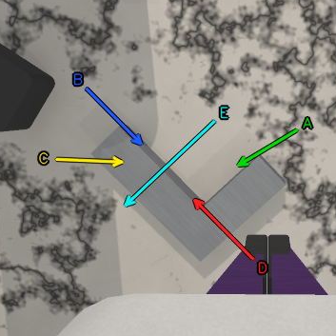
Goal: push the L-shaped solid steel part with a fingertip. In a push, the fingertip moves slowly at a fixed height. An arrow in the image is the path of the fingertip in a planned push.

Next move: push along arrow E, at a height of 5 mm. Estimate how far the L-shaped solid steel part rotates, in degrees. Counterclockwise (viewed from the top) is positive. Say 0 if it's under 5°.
44
